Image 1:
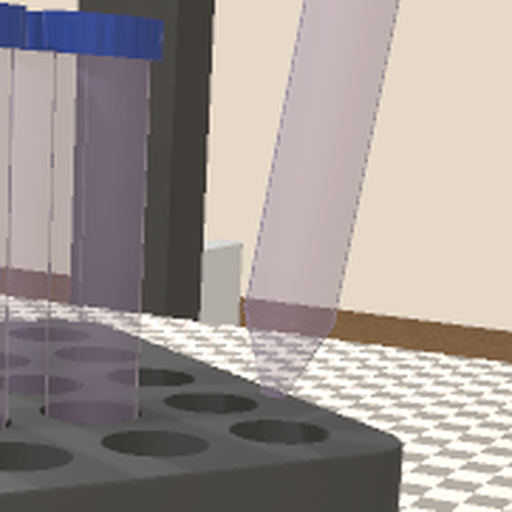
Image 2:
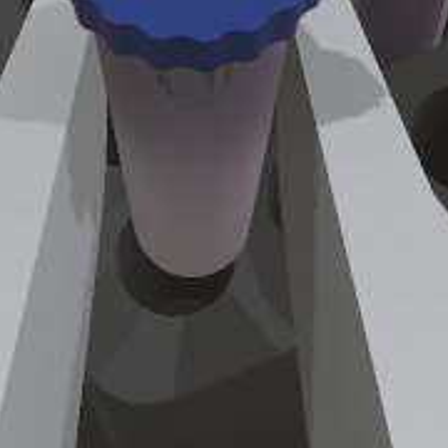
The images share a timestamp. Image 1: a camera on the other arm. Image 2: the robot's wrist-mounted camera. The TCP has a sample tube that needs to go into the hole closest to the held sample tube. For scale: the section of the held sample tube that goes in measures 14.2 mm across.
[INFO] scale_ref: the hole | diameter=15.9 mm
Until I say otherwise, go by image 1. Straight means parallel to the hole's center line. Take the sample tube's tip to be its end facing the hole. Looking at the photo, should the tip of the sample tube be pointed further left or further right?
It should be pointed further right.

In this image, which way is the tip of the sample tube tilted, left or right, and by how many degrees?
Left, 8 degrees

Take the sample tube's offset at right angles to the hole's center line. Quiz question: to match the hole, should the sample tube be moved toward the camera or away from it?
Toward it

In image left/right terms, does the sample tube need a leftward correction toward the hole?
No

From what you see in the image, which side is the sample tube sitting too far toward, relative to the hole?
The left

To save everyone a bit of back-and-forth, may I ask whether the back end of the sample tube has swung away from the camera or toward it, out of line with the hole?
Away

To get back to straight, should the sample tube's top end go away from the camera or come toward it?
Toward

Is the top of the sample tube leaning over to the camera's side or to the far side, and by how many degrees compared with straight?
To the far side, 3 degrees.
